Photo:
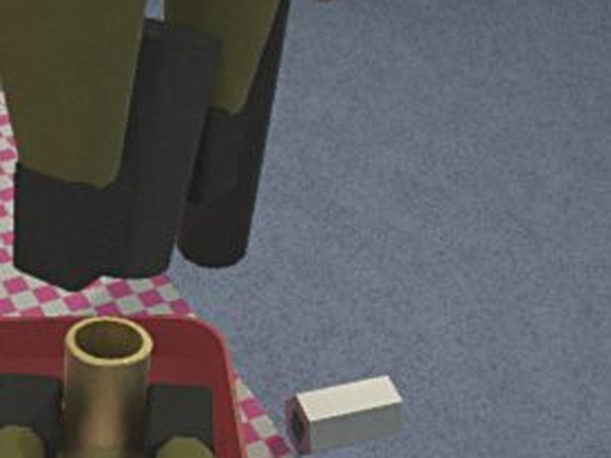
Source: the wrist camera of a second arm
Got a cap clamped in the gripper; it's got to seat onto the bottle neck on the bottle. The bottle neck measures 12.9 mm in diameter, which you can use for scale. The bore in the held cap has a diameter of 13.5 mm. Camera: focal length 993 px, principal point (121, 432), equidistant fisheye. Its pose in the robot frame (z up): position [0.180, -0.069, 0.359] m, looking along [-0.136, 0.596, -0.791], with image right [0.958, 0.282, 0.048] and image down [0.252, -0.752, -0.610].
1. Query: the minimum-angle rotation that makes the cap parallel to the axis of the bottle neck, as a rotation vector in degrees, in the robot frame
[9, -5, 1]

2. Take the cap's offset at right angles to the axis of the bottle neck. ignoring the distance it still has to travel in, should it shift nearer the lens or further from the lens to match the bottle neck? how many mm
further from the lens, 7.0 mm

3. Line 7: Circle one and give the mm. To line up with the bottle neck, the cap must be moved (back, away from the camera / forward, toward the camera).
Back, away from the camera, 7.0 mm

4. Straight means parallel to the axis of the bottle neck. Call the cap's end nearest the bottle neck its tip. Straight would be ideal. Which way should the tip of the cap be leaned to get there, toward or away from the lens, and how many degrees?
Away from the lens, 8.0°

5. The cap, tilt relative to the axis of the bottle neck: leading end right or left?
left

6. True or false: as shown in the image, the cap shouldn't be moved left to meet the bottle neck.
True

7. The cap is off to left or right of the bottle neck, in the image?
Left

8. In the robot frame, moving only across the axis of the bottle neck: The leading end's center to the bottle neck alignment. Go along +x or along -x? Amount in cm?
0.05 cm -x
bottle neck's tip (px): (108, 339)
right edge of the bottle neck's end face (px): (151, 342)
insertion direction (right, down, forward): [-0.07, 0.77, 0.64]
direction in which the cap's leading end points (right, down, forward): [-0.20, 0.83, 0.52]
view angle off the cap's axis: 68.7°
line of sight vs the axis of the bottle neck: 55.6°
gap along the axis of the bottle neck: 1.87 cm
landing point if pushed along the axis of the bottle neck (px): (98, 366)
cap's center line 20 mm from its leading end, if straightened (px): (116, 113)
